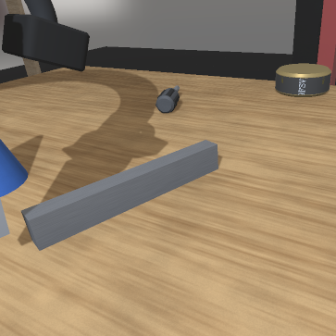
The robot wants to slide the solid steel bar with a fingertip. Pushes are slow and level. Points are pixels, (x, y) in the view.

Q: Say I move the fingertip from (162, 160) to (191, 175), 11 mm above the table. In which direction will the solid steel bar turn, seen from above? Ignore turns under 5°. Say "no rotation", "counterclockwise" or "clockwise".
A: clockwise

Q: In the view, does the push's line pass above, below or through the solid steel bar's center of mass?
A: Above it

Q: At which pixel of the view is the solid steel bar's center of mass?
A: (136, 186)

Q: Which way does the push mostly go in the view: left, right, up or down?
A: right
